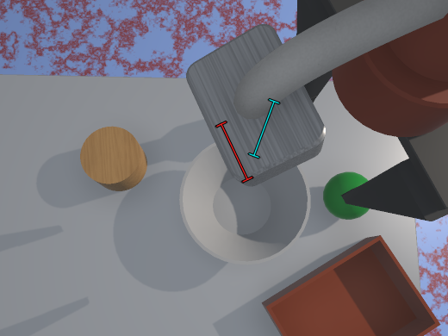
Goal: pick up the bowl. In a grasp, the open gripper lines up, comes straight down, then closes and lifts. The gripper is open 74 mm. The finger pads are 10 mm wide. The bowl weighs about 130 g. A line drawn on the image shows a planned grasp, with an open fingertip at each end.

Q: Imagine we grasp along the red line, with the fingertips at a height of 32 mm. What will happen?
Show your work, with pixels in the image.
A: Open fingertips: (221, 124) and (247, 179)
Way in: clear.
The fingers overlap it by 21 mm from their tips.
Width at the pads: 19 mm
Once gripped, the pads press on it about 20° from head-on.
Weight: about 130 g
Center of mass: (243, 202), 64 mm horizontally from the middle of where it's gripped
That's more twist than the pads can resist.
Answer: It swings in the fingers, since they grip too far from its center of mass.
